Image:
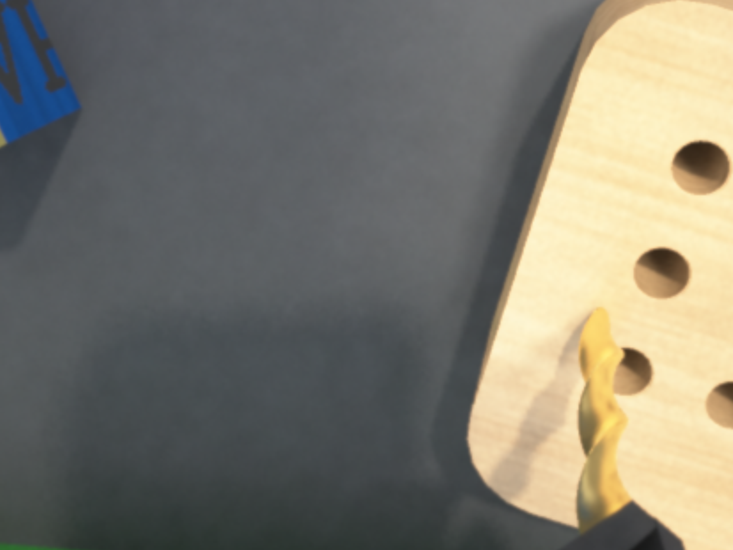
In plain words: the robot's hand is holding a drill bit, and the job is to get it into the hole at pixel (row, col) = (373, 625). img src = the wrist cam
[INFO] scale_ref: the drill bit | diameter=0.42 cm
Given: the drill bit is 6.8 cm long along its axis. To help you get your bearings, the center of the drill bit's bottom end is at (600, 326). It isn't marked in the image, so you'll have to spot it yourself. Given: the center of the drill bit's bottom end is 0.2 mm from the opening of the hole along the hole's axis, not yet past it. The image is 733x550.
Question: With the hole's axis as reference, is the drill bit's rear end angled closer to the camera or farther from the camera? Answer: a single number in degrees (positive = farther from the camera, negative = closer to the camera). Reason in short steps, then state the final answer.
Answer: Leading end at (600, 326)
20 mm back along its center line: (604, 450)
If it were straight, that would be at (600, 446)
The difference has a component of 3.5 px farther from the camera
At about 11.23 px/mm, that's 3.5 / 11.23 = 0.3 mm
Its rear end leans asin(0.3 / 20) = 1° that way, so its leading end points closer to the camera
=> 1
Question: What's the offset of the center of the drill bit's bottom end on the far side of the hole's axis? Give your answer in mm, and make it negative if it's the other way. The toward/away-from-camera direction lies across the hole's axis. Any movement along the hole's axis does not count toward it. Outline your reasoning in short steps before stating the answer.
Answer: Leading end at (600, 326), hole at (625, 373)
Gap along the axis ≈ 0.2 mm
Pushed straight in, it lands at (600, 325)
Its miss has a component of 47.7 px closer to the camera
Scale that way ≈ 9.15 px/mm
Offset = 47.7 / 9.15 = 5.2 mm
=> -5.2
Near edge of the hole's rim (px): (624, 348)
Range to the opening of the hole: 9.9 cm
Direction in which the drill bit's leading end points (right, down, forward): [0.08, -0.28, 0.96]
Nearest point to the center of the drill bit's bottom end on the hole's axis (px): (625, 374)
